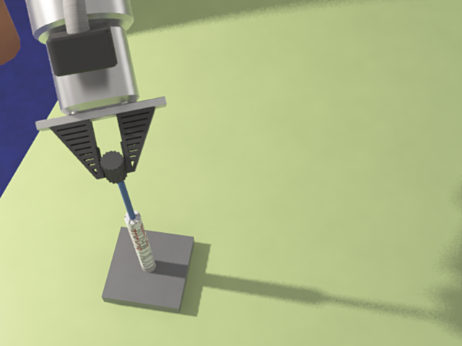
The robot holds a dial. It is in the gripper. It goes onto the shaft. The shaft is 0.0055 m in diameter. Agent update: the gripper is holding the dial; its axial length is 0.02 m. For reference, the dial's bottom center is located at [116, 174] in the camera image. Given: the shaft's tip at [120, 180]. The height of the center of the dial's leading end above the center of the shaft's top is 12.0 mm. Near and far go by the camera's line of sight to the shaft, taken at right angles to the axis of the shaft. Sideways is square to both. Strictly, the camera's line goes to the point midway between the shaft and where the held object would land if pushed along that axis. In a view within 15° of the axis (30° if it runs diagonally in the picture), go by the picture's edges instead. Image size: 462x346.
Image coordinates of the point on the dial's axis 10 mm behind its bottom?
[114, 167]
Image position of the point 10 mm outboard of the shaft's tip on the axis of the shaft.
[117, 173]
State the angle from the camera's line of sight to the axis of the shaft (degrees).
32.1
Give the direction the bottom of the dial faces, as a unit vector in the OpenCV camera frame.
[0.02, 0.51, 0.86]
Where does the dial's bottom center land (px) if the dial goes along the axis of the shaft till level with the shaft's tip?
[119, 182]
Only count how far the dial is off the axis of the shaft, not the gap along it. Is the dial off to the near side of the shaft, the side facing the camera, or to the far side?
near
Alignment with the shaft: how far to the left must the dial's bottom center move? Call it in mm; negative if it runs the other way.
-1
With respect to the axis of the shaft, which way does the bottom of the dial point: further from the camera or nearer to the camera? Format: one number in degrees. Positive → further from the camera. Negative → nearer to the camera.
0.1
